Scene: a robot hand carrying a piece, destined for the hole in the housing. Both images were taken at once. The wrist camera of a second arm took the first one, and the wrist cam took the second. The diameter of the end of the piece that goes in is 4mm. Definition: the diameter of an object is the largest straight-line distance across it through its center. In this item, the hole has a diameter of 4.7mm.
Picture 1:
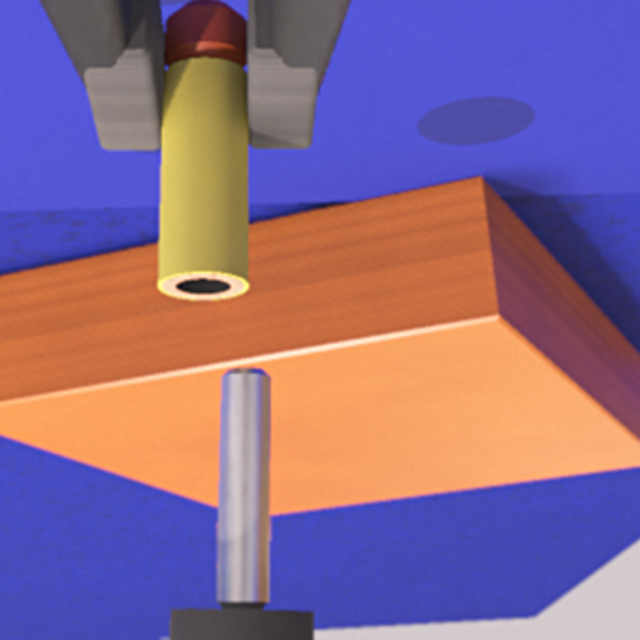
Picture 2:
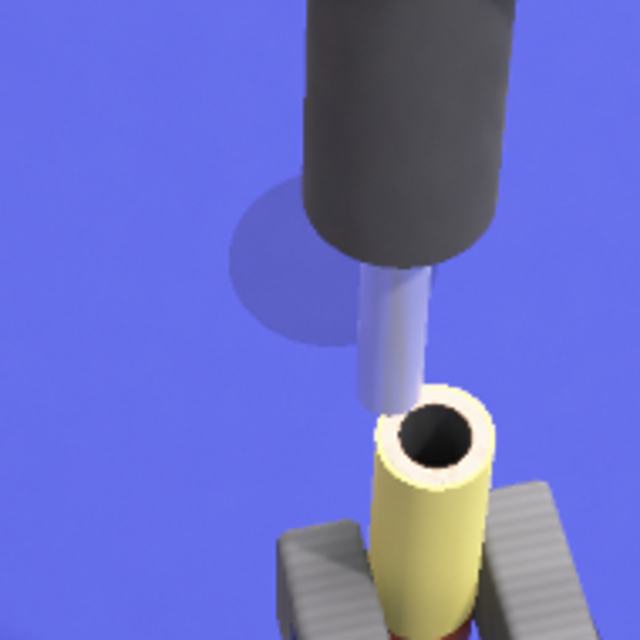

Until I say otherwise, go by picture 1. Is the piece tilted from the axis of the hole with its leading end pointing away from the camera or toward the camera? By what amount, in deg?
Toward, 5°

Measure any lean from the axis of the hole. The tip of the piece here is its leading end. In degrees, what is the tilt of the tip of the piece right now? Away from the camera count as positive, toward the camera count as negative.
-5°

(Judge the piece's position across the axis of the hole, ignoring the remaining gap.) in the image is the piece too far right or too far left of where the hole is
too far right

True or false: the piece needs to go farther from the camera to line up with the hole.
True

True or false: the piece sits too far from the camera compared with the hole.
False
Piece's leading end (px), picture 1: (246, 369)
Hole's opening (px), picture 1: (203, 286)
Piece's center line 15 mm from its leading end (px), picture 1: (243, 568)
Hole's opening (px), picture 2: (435, 436)
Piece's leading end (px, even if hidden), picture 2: (388, 395)
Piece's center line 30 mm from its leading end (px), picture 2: (408, 39)
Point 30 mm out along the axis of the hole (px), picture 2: (464, 139)
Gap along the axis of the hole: 7.2 mm
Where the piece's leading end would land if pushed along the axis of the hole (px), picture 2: (383, 459)
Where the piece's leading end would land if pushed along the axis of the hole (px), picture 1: (246, 282)

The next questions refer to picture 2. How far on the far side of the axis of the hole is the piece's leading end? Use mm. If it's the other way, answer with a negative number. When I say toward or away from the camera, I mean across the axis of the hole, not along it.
-1.9

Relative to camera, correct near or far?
Far
